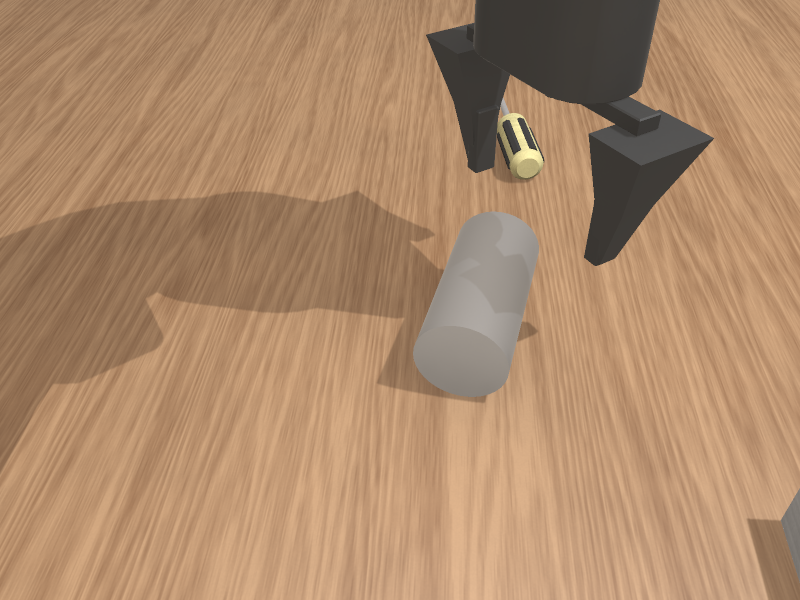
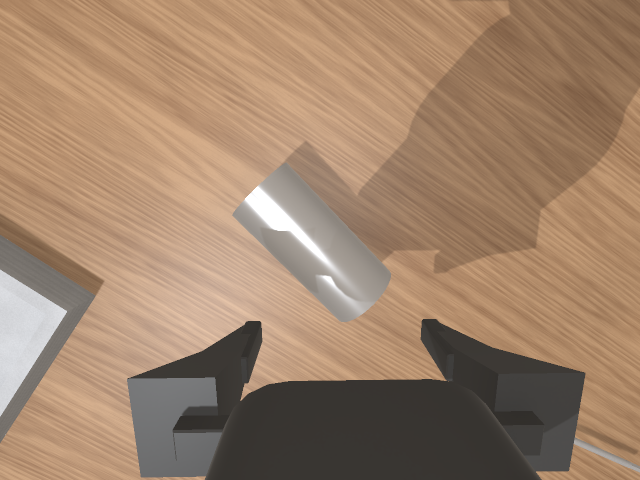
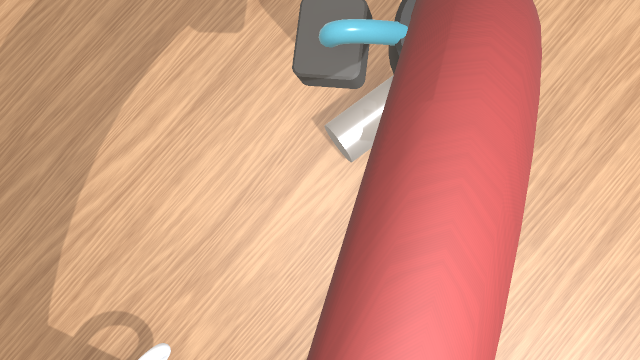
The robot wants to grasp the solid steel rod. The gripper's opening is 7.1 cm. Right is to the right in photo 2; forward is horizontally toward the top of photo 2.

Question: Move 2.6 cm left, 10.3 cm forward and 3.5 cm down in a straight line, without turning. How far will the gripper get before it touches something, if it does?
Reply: About 4.8 cm
